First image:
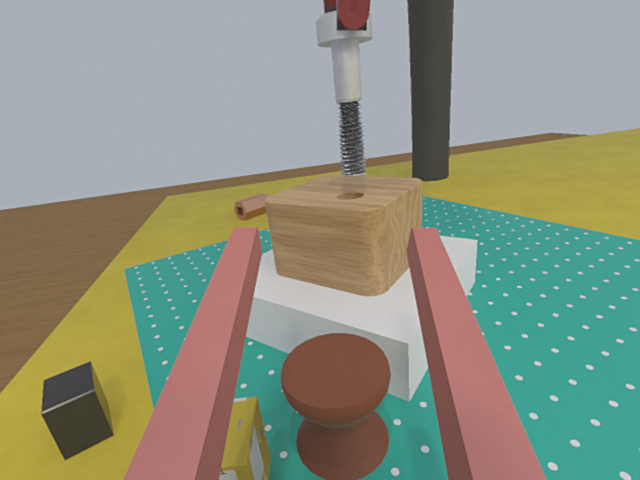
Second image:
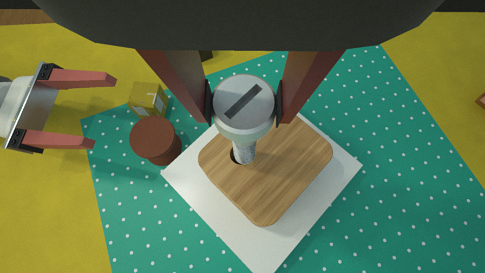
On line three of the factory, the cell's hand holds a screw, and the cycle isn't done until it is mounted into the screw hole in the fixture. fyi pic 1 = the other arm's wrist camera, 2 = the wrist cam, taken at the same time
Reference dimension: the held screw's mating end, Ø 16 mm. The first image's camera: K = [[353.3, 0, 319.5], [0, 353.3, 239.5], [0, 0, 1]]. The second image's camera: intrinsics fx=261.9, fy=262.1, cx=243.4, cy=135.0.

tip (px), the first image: [353, 174]
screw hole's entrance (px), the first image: [350, 195]
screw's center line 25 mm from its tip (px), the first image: [351, 133]
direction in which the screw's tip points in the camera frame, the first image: [0.10, 0.93, 0.36]
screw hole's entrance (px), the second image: [240, 154]
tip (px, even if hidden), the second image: [244, 154]
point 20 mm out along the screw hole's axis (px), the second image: [240, 146]
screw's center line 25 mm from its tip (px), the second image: [244, 144]
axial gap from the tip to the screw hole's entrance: 12.5 mm
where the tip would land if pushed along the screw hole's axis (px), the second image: [244, 158]
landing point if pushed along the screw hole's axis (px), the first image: [355, 193]
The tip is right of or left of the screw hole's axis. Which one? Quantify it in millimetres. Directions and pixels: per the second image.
3.1 mm right
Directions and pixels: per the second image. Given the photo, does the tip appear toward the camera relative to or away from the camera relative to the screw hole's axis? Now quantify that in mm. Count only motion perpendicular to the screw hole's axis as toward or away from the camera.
4.2 mm toward
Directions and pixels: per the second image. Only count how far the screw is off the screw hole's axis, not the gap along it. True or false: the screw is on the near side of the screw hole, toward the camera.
True
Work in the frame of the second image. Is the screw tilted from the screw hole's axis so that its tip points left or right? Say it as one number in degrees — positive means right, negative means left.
0
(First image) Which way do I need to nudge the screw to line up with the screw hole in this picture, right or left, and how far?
Left, 3.2 mm
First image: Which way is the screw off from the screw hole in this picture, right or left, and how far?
Right, 3.2 mm
